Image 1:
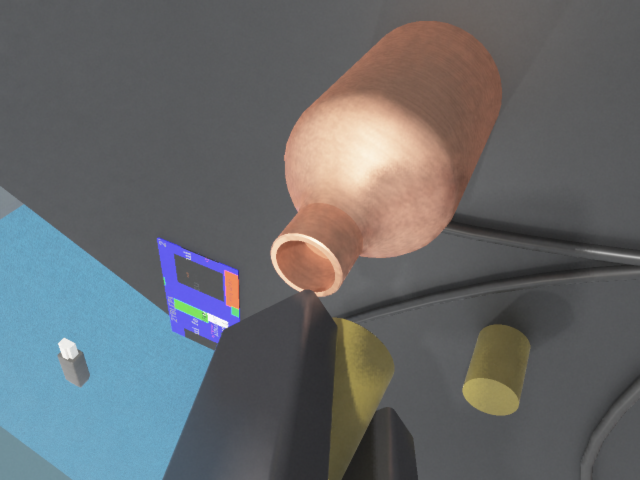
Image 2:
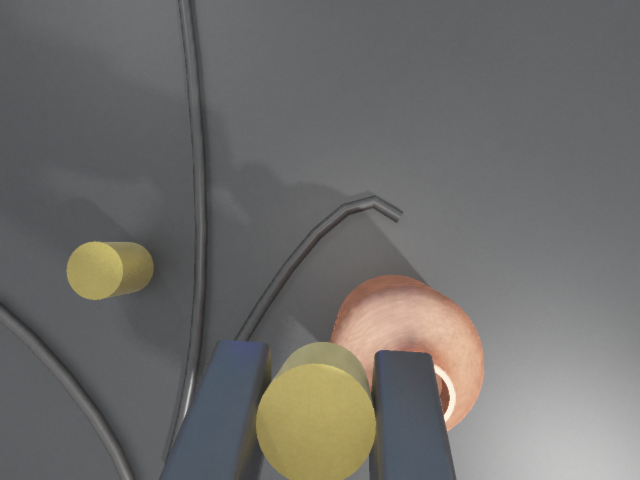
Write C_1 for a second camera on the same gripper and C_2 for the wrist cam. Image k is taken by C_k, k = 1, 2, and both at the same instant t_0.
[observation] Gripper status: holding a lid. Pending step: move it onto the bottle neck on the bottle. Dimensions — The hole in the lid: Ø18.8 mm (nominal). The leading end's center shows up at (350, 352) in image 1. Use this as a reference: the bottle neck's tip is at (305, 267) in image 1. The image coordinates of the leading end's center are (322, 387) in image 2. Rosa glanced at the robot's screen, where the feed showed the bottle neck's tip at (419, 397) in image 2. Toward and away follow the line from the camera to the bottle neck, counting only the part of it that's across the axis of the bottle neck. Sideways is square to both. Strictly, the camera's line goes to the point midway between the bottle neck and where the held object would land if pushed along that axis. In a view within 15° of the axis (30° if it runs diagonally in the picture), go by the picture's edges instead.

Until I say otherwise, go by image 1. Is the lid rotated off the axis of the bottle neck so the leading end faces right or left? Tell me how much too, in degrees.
right, 2°
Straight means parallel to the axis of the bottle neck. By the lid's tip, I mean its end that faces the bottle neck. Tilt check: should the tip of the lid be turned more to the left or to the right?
left
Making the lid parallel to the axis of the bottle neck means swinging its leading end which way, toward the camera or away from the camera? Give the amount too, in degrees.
away, 2°
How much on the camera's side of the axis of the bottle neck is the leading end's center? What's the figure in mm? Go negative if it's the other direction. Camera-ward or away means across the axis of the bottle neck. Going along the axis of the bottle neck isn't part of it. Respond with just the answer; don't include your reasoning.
-14.8
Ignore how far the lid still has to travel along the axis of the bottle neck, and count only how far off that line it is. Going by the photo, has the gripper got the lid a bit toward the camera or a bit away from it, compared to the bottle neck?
A bit away from the camera, 14.8 mm.
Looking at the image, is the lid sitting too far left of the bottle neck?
No
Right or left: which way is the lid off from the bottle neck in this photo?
It's off to the right.
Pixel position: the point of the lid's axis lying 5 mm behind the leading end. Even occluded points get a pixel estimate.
(341, 367)
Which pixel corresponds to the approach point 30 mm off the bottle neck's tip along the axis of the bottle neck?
(233, 367)
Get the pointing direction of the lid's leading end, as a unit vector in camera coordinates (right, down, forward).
[0.47, -0.58, 0.67]
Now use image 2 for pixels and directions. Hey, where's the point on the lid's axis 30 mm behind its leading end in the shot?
(316, 422)
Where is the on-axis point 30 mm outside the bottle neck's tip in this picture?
(438, 441)
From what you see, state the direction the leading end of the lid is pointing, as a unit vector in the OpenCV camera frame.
[0.05, 0.06, 1.00]
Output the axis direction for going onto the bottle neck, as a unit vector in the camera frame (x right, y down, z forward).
[0.07, 0.01, 1.00]
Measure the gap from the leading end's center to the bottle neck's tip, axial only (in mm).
2.4 mm
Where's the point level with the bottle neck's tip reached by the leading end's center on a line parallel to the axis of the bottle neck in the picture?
(323, 385)
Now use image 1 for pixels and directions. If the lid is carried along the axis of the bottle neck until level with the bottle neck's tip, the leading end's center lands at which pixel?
(354, 344)
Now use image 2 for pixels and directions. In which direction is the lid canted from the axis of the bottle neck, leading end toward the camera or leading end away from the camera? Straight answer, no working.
away
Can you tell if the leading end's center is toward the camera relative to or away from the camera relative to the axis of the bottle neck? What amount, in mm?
toward, 4.9 mm
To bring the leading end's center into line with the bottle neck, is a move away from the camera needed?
yes
